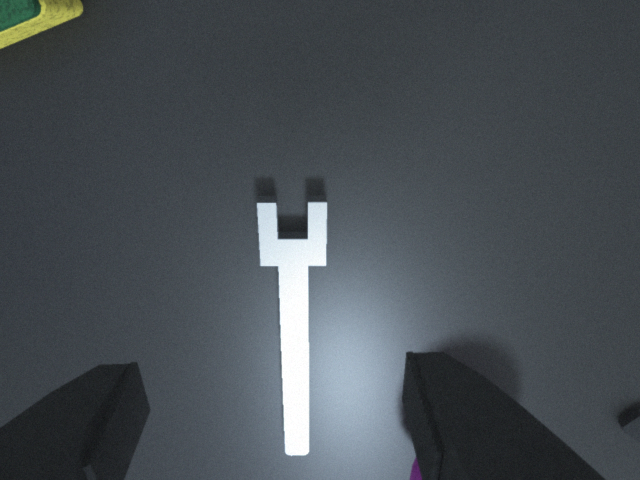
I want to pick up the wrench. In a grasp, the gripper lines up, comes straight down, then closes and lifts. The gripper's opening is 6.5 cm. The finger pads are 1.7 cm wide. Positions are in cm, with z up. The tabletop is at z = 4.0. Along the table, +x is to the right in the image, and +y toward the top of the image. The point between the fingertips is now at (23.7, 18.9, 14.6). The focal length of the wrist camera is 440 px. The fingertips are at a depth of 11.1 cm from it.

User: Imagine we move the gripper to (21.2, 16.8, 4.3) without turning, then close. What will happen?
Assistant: A finger hits the wrench on the way in.
